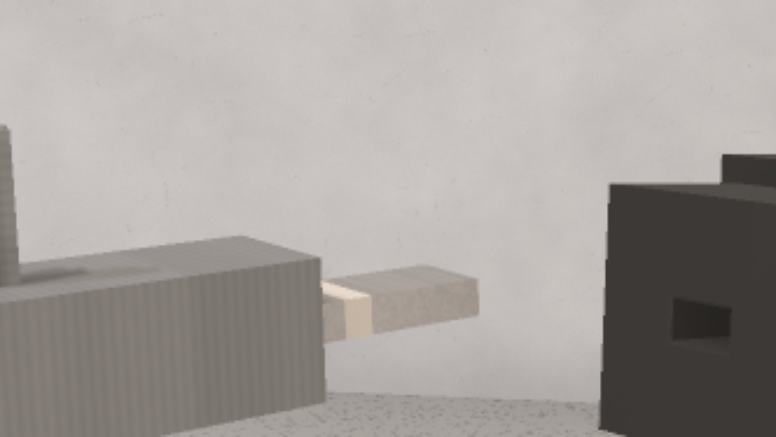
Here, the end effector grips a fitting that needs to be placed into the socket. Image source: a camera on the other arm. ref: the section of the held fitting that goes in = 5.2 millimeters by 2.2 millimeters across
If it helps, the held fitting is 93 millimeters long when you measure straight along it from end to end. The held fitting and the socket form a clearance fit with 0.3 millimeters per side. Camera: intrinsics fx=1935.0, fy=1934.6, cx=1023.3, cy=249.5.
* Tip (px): (453, 289)
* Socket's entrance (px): (698, 325)
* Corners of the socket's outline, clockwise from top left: (670, 298), (728, 309), (726, 352), (668, 340)
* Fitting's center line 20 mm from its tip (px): (101, 347)
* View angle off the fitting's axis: 57.5°
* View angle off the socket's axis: 50.6°
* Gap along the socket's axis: 18.4 mm
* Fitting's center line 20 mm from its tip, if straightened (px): (96, 305)
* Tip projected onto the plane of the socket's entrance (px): (704, 278)
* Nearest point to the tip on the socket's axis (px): (447, 342)
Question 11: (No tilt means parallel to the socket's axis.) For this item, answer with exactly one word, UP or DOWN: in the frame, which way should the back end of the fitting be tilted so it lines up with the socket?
UP
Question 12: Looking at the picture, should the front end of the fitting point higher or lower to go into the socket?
lower
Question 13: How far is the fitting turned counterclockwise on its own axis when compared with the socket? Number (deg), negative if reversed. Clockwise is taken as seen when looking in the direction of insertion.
-2.9
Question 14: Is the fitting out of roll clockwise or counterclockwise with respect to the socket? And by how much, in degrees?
Clockwise, 2.9°
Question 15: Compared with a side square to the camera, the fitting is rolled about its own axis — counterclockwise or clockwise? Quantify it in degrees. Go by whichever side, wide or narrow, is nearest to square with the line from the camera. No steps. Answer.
Clockwise, 14.7°
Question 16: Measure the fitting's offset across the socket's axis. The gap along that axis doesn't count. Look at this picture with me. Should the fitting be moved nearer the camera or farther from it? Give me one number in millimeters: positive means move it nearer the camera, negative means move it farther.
-0.9 mm
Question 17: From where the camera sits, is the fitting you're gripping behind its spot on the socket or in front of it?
In front
